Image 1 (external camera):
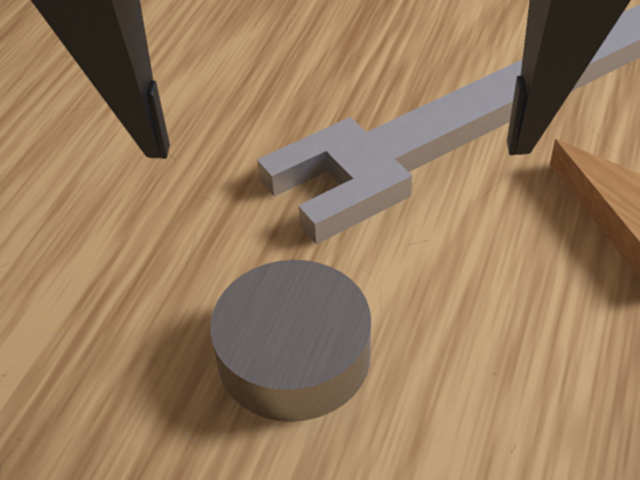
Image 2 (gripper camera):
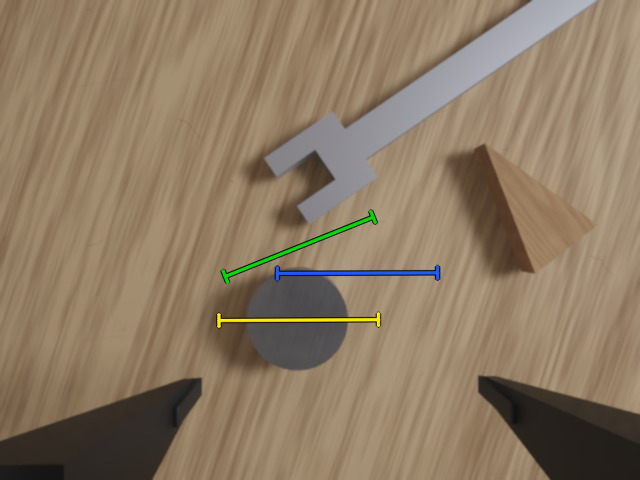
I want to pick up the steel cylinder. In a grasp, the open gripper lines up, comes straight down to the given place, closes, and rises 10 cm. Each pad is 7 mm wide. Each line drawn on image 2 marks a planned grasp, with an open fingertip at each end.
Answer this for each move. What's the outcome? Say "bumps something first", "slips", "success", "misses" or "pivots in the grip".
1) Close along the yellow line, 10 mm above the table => success
